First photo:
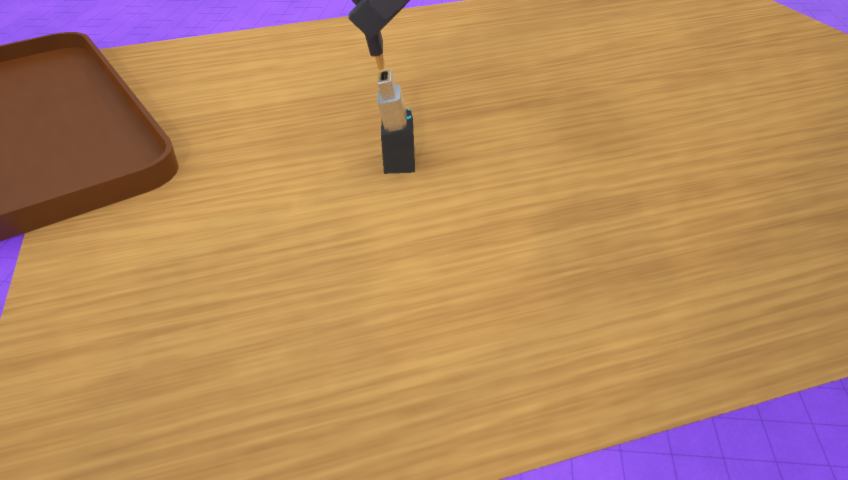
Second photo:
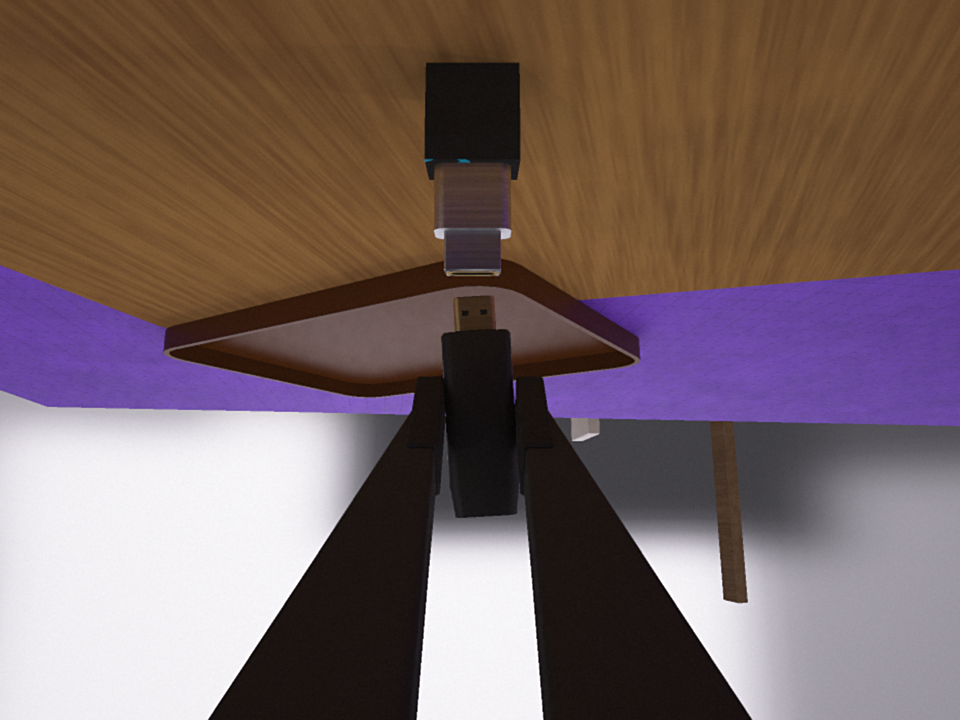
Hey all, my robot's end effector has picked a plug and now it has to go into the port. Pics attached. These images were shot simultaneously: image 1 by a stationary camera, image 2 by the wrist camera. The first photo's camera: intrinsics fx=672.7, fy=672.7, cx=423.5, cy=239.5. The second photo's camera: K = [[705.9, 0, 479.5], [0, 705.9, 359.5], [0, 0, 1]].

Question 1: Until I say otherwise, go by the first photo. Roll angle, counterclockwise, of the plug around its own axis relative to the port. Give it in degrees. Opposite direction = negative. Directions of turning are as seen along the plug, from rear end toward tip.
0
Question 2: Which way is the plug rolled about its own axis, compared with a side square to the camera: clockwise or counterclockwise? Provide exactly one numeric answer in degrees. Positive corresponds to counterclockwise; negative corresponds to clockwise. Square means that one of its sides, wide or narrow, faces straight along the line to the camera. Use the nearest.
-7
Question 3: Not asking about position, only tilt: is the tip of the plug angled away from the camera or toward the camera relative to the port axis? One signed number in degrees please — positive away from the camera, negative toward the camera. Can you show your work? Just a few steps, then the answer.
If it were straight, the plug would be seen about 68° from end-on
It's seen about 64° from end-on
Its rear end leans 68 - 64 = 4° toward the camera, so its tip points away from the camera
So: 4
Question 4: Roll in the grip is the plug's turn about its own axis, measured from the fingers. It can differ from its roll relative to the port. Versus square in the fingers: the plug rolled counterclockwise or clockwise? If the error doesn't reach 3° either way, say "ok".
ok
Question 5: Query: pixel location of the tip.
x=381, y=65
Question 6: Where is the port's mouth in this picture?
x=384, y=75
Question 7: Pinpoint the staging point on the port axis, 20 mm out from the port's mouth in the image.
x=371, y=27
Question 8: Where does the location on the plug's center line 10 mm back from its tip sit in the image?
x=375, y=41
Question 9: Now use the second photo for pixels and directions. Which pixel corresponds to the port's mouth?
x=472, y=273
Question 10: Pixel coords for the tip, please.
x=473, y=296
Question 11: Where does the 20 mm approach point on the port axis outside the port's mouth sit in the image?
x=472, y=373
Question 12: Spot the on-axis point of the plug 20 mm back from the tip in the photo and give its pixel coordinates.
x=479, y=396
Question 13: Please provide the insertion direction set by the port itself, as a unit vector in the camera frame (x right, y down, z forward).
[0.00, -1.00, 0.06]
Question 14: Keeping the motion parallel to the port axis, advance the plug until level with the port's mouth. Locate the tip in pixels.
x=473, y=273
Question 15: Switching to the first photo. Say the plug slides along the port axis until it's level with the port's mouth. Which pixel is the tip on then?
x=384, y=76
